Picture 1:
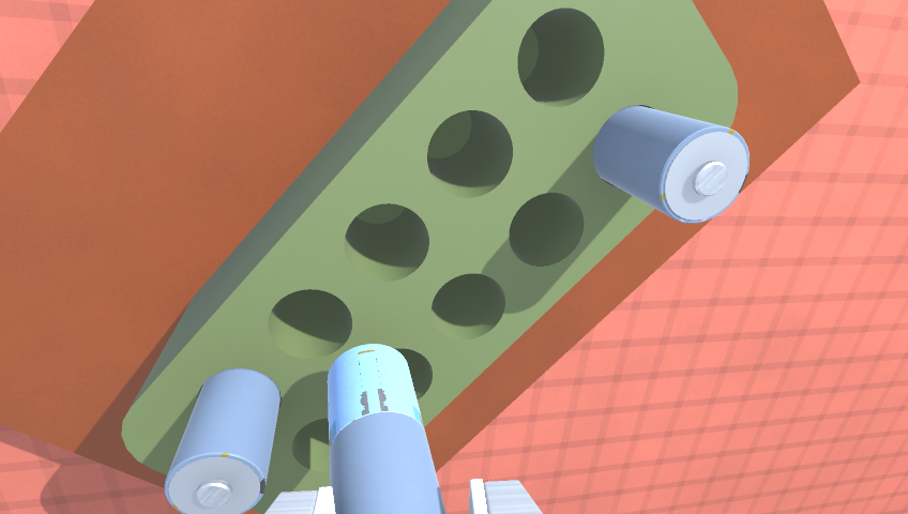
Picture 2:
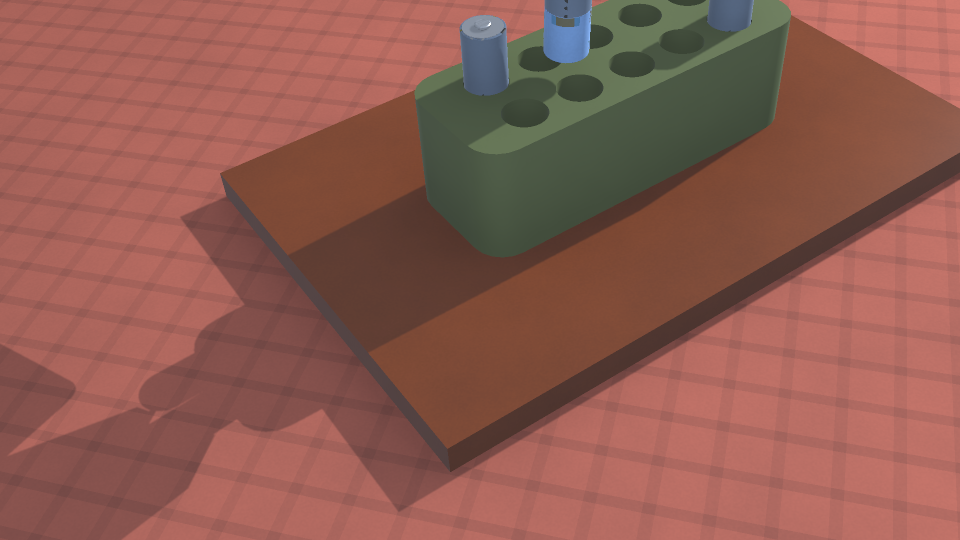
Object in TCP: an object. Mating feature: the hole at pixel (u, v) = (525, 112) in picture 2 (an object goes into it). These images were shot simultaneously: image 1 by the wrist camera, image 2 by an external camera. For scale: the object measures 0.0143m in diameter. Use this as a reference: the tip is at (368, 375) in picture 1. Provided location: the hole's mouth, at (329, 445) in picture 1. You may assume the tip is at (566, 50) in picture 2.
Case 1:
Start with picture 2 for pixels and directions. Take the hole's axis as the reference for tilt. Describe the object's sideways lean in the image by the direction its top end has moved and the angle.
Right, 2°

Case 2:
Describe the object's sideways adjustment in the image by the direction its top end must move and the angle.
Left, 2°
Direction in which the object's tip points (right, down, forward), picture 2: [0.02, 0.69, 0.73]
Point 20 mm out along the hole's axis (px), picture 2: (523, 56)
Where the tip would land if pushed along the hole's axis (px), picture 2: (566, 72)
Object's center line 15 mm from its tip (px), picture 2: (567, 9)
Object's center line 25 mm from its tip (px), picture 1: (386, 498)
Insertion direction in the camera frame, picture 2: [0.06, 0.72, 0.69]
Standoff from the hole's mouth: 0.0080 m
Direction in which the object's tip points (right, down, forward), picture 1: [-0.25, -0.44, 0.86]
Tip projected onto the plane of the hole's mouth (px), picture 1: (366, 349)

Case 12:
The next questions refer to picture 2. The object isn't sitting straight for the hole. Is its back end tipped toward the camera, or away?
Toward

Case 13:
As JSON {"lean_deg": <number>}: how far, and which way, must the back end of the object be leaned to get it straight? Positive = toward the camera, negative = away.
{"lean_deg": -2}

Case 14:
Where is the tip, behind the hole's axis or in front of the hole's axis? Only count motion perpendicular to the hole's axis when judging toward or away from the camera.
Behind

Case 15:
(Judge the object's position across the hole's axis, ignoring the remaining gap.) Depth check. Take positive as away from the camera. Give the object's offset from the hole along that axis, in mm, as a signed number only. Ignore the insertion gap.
+21.1
